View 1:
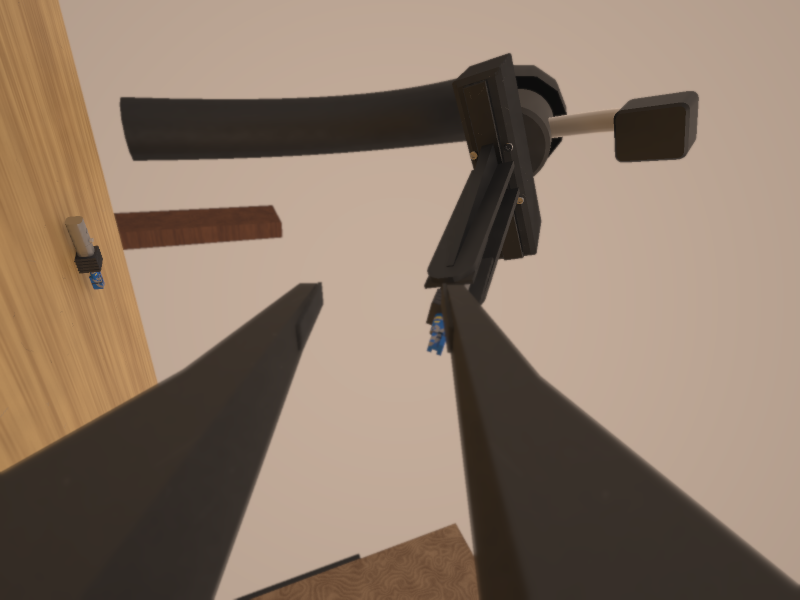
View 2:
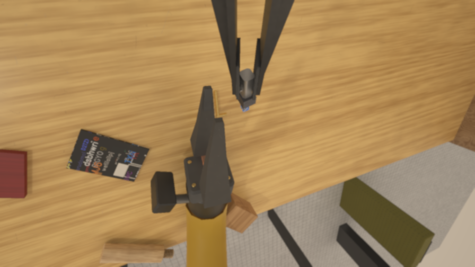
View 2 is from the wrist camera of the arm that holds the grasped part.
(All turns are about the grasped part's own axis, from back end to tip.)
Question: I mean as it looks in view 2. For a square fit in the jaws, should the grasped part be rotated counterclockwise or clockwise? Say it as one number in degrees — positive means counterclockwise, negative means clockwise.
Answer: -29
